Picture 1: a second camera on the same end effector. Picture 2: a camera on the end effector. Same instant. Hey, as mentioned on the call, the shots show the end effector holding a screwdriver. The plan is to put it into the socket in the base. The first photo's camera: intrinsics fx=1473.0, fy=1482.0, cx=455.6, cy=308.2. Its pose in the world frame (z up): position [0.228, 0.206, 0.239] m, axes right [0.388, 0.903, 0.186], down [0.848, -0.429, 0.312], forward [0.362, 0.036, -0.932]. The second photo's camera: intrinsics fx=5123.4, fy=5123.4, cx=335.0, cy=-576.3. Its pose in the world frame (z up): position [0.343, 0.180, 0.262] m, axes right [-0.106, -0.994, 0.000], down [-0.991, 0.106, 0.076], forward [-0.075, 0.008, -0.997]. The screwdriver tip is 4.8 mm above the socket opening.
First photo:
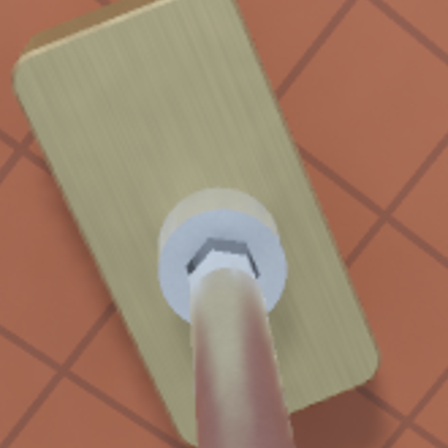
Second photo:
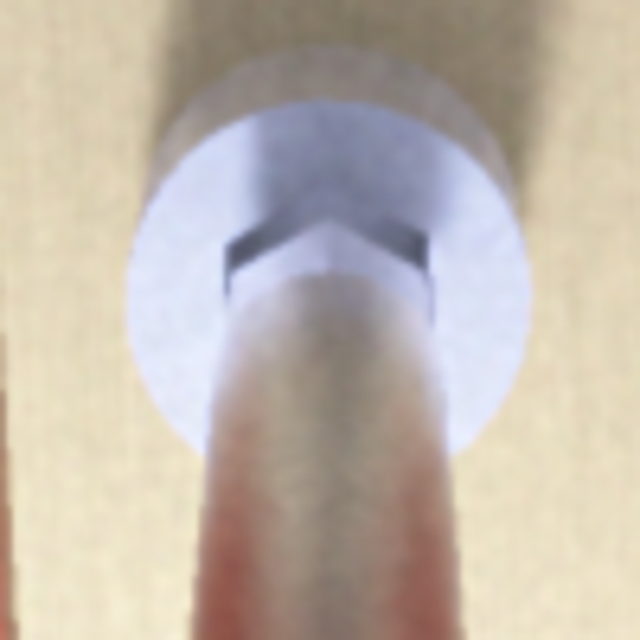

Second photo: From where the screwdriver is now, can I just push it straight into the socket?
No. Roll the screwdriver 2.8 degrees counterclockwise, as seen from its back end. Then guide it straight in.
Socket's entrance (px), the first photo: (223, 271)
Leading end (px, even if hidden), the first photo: (224, 281)
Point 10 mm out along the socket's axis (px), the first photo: (225, 292)
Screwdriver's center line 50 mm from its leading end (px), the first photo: (242, 417)
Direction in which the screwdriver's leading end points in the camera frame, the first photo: [-0.19, -0.31, 0.93]
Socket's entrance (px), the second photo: (328, 299)
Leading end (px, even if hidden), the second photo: (328, 325)
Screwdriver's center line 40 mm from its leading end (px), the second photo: (327, 603)
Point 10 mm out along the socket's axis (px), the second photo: (328, 356)
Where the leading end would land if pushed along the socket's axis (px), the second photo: (329, 299)
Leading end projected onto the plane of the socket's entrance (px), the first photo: (222, 271)
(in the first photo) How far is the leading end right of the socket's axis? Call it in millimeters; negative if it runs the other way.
0
